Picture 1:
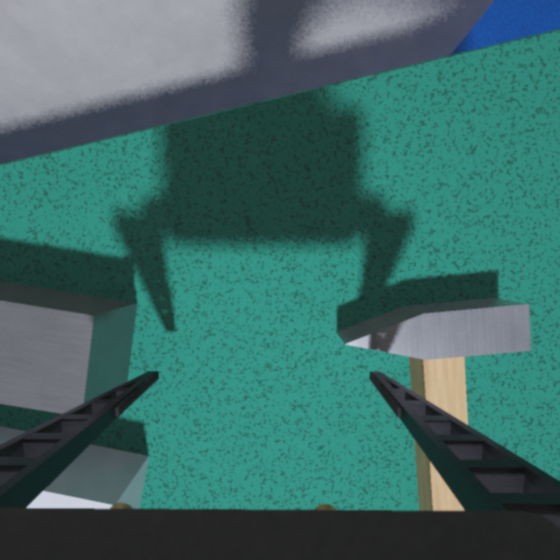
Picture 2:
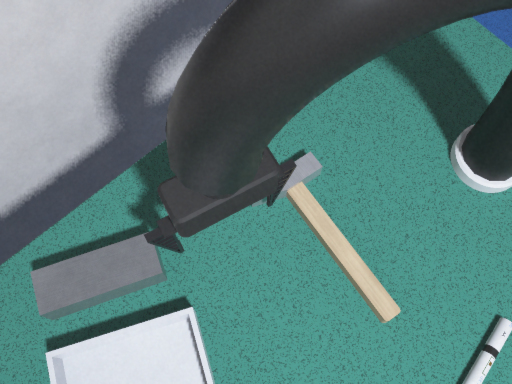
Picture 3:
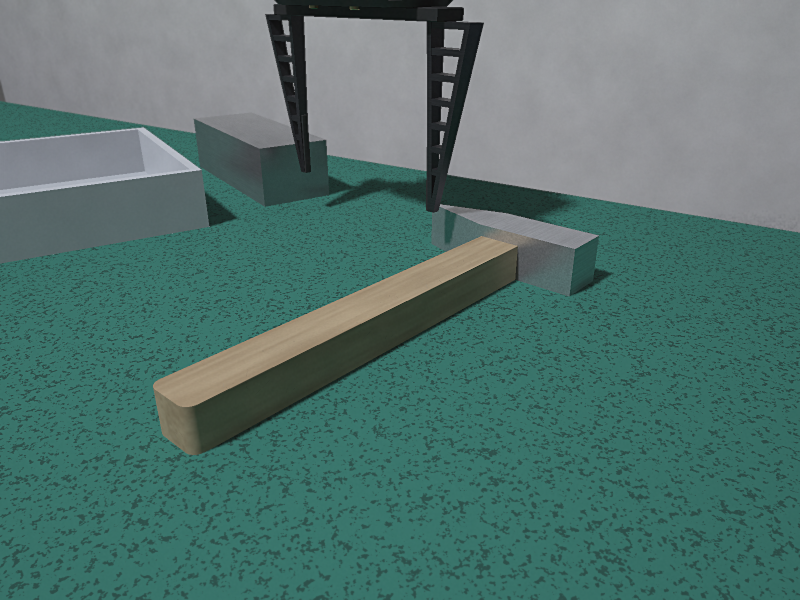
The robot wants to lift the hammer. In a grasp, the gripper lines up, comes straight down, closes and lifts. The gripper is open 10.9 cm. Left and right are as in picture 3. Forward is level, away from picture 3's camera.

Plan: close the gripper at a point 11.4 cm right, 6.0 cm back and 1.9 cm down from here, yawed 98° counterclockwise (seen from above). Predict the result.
It's held firmly, and lifts cleanly.

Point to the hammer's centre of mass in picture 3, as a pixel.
(503, 254)
